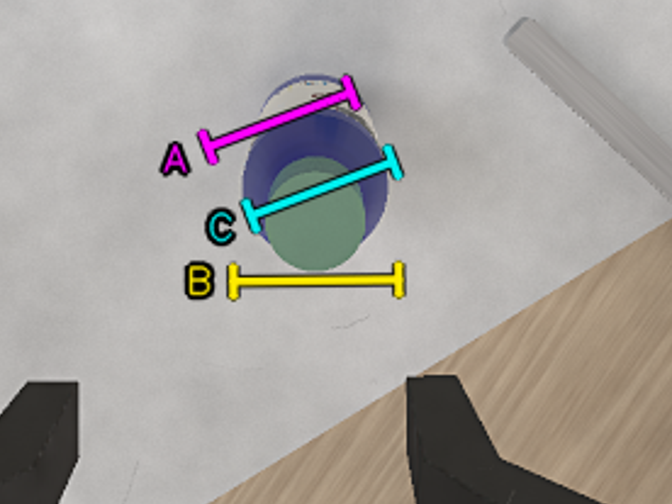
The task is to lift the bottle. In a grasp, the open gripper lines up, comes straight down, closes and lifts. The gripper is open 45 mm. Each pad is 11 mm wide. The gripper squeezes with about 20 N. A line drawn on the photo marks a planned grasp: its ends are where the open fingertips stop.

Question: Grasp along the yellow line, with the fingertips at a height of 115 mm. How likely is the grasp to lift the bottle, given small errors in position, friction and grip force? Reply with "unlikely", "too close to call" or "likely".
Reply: unlikely
